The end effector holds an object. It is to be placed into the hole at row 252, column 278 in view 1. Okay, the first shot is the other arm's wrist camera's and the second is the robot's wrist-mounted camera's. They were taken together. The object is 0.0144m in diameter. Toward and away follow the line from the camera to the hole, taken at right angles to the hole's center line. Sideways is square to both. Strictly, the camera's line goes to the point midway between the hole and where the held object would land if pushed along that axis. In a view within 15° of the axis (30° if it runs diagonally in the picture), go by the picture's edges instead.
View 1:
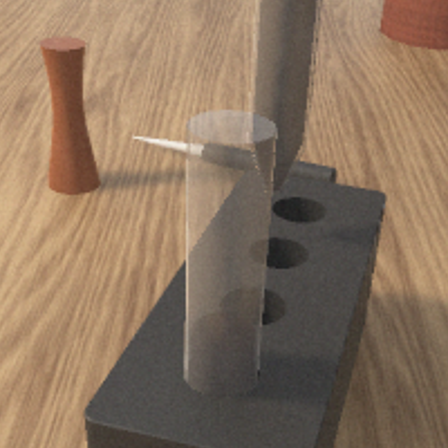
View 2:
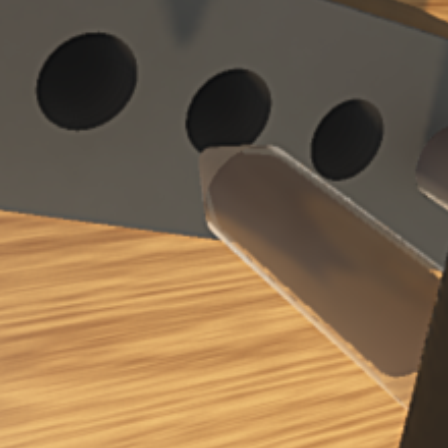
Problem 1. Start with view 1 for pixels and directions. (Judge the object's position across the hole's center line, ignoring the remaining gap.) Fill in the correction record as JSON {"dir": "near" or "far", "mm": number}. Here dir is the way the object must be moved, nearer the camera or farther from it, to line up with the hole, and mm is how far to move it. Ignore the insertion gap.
{"dir": "near", "mm": 9}
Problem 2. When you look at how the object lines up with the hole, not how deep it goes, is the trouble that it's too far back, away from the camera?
Yes
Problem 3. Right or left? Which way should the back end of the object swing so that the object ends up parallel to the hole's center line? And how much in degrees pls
0 degrees
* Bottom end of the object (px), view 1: [273, 191]
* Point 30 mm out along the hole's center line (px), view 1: [288, 137]
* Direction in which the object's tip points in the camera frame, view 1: [-0.07, 0.81, 0.58]
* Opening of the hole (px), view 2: [229, 113]
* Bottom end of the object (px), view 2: [209, 159]
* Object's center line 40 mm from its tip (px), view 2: [360, 282]
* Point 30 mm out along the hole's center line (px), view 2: [331, 188]
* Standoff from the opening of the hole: 12 mm
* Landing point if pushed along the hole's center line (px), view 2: [173, 129]
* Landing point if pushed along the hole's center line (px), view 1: [270, 234]
